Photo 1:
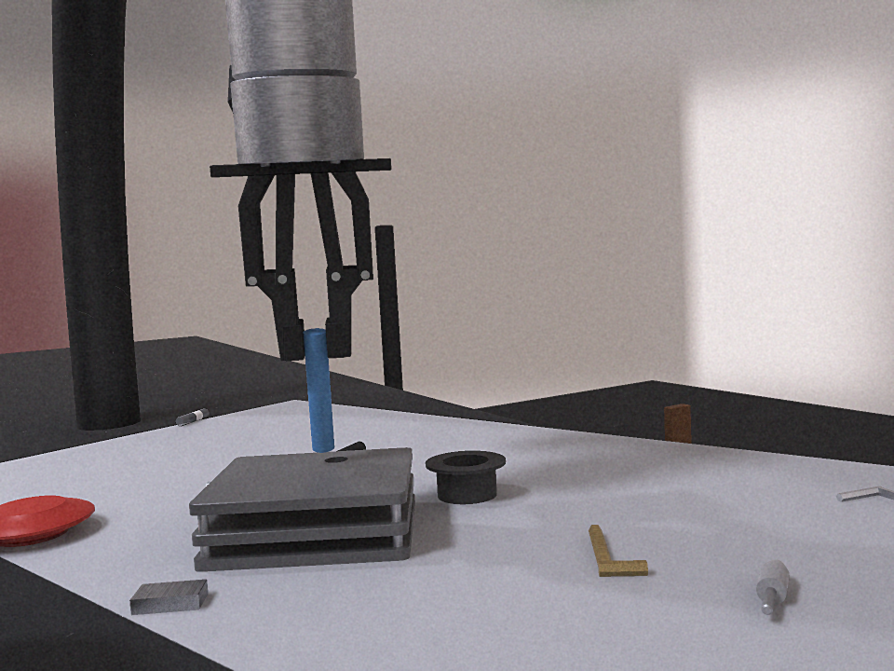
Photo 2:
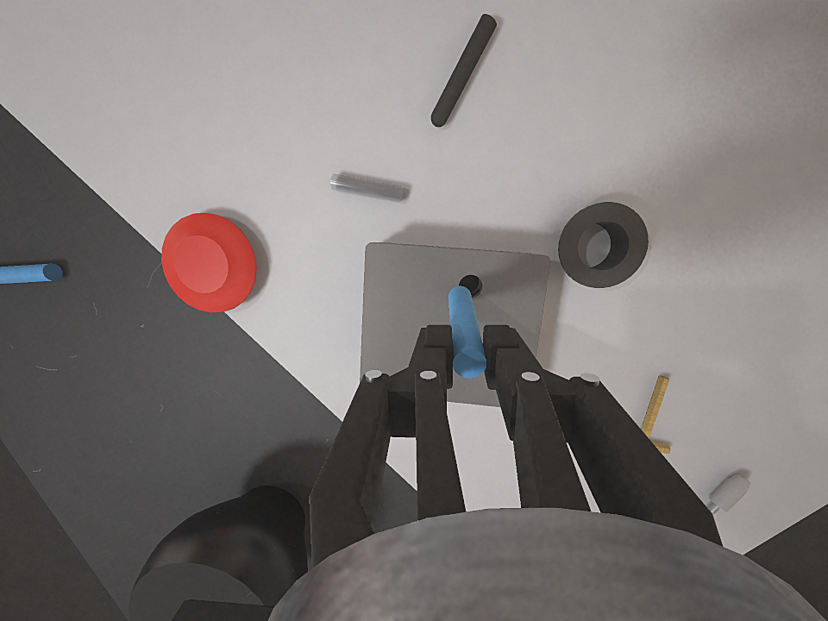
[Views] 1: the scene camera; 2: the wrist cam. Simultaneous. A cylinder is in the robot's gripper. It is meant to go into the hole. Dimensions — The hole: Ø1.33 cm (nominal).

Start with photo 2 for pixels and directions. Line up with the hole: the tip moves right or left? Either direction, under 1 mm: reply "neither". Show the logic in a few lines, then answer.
Tip at x=459, y=296, hole at x=470, y=286
Gap along the axis ≈ 8.3 mm
Pushed straight in, it lands at x=459, y=294
Its miss has a component of 11.1 px left
Scale that way ≈ 1.78 px/mm
Offset = 11.1 / 1.78 = 6.2 mm
So: right
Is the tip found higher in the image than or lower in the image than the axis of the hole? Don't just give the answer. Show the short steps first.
Tip at x=459, y=296, hole at x=470, y=286
Gap along the axis ≈ 8.3 mm
Pushed straight in, it lands at x=459, y=294
Its miss has a component of 8.0 px down in the image
Scale that way ≈ 1.75 px/mm
Offset = 8.0 / 1.75 = 4.6 mm
So: lower
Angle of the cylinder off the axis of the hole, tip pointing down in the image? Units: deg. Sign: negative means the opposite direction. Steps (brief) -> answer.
Tip at x=459, y=296
50 mm back along its center line: x=466, y=340
If it were straight, that would be at x=465, y=316
The difference has a component of 25.6 px down in the image
At about 2.4 px/mm, that's 25.6 / 2.4 = 10.7 mm
Its tail end leans asin(10.7 / 50) = 12° that way, so its tip points up in the image
So: -12
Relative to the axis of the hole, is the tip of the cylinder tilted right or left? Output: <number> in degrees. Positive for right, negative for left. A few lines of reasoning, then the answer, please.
Tip at x=459, y=296
50 mm back along its center line: x=466, y=340
If it were straight, that would be at x=465, y=316
The difference has a component of 1.9 px right
At about 2.49 px/mm, that's 1.9 / 2.49 = 0.8 mm
Its tail end leans asin(0.8 / 50) = 1° that way, so its tip points left
So: -1
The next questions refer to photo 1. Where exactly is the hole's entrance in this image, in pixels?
x=336, y=459
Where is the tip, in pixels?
x=323, y=447
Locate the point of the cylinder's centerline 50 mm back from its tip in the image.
x=317, y=362
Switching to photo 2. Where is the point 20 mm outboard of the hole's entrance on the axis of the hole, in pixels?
x=473, y=291
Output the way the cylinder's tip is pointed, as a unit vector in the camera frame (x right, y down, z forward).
[0.07, -0.40, 0.91]
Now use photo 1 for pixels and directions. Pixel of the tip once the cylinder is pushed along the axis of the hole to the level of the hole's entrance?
x=324, y=462
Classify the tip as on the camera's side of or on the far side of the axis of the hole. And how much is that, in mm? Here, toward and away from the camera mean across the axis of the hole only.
camera's side, 4.1 mm
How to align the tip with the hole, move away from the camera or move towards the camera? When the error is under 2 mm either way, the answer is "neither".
away
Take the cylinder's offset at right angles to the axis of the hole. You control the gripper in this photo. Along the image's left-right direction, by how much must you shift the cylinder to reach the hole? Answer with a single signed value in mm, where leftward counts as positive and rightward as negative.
-6.6 mm
